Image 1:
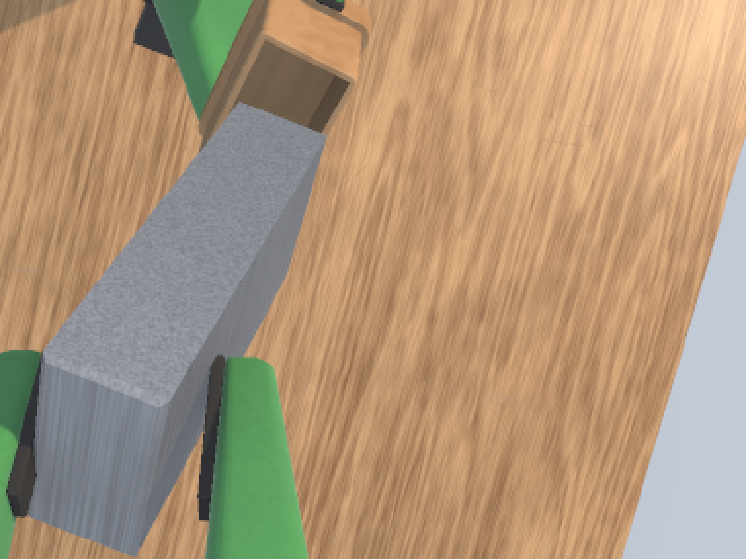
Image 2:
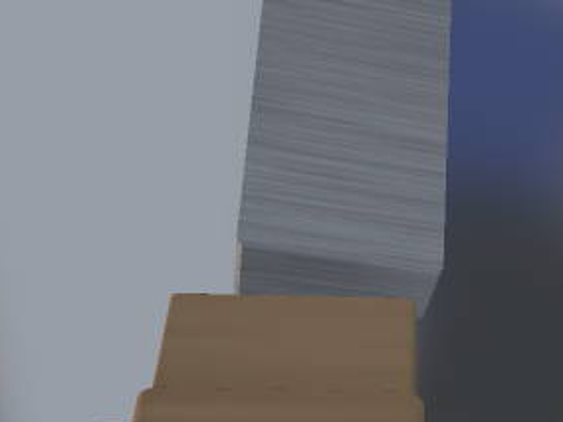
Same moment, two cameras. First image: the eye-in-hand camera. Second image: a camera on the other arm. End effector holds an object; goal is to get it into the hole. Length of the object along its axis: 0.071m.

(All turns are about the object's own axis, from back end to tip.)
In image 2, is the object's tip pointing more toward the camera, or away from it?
Toward
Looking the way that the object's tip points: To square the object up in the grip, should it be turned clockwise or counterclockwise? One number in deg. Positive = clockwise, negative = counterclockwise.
-13
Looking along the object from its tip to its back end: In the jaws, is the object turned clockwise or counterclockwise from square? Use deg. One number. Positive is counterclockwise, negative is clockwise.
+13
